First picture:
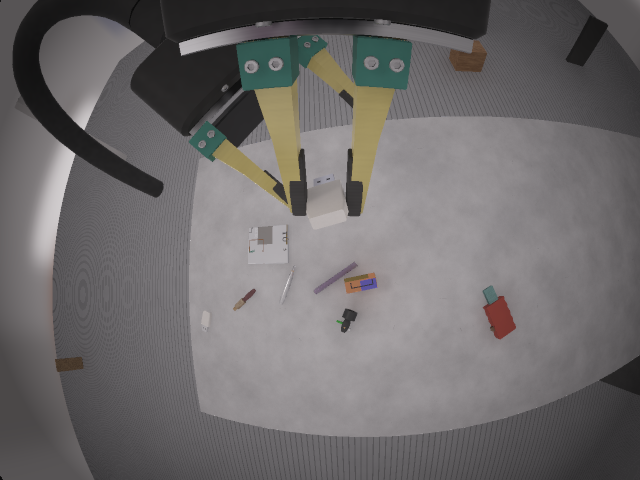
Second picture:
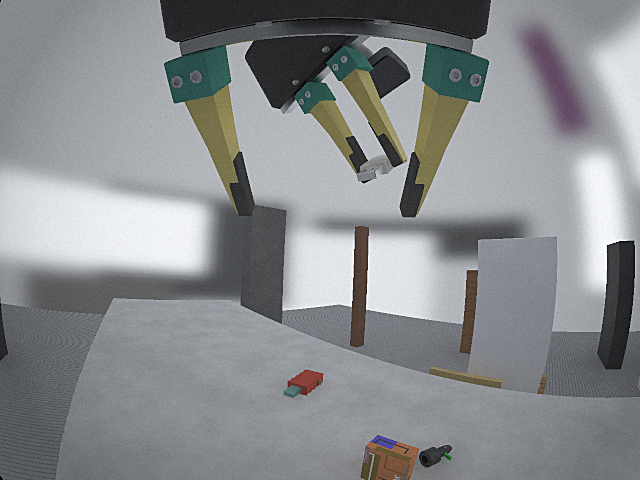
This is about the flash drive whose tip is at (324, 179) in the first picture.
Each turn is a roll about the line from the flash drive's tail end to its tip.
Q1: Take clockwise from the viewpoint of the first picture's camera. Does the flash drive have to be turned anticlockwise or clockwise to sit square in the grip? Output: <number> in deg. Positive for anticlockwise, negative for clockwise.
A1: -17

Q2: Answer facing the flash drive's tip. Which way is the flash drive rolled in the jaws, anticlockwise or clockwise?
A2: Clockwise

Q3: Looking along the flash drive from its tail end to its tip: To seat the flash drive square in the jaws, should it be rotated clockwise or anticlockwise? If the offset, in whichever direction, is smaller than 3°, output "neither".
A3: Clockwise

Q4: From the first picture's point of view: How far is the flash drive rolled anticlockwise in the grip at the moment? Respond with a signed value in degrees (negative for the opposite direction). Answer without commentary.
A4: +17
